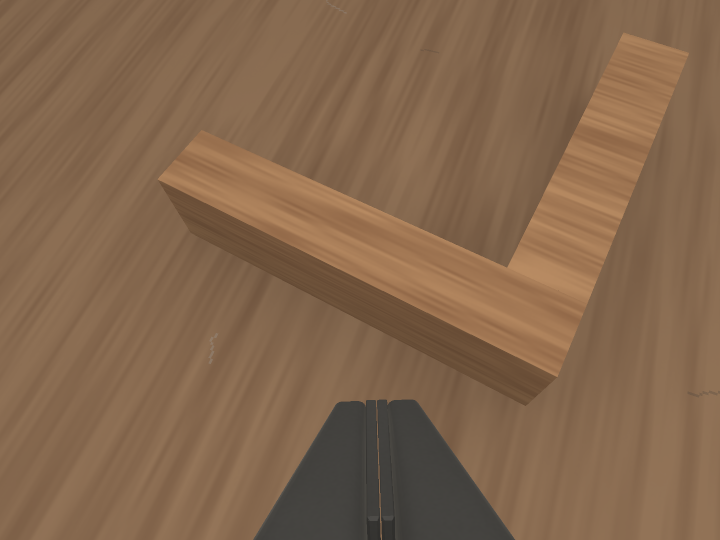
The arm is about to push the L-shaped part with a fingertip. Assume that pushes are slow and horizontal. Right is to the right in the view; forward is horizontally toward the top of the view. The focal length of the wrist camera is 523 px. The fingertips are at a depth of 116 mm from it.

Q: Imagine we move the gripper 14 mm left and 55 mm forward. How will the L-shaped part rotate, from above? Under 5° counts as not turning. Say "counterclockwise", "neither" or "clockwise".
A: clockwise

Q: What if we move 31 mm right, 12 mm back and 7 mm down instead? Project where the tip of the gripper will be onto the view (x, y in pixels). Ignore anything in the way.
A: [518, 482]

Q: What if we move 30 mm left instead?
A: [243, 420]
